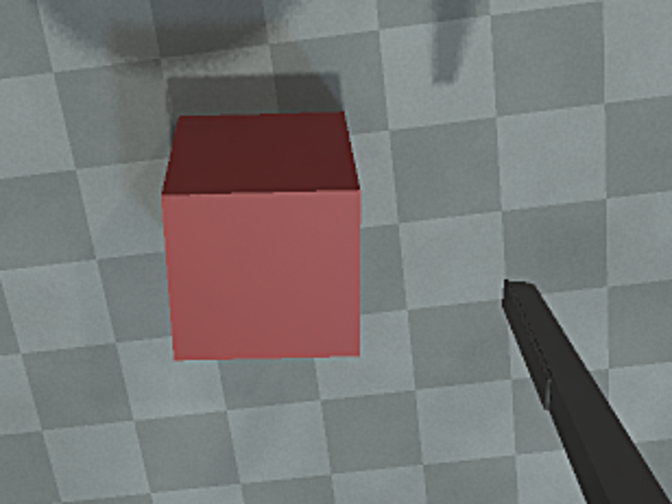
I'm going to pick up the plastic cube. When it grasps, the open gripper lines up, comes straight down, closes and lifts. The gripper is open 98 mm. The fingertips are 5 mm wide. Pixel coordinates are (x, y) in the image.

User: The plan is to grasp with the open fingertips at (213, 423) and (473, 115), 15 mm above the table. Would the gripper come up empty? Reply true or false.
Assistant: true
